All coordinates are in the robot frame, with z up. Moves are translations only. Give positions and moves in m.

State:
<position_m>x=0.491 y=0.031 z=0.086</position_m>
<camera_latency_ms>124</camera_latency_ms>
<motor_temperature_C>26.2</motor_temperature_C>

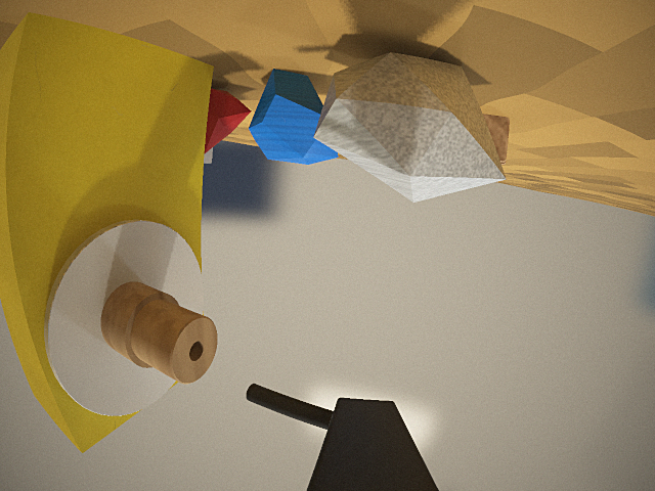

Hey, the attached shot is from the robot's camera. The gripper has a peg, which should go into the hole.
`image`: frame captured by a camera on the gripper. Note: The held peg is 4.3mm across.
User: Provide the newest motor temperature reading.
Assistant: 26.2 C
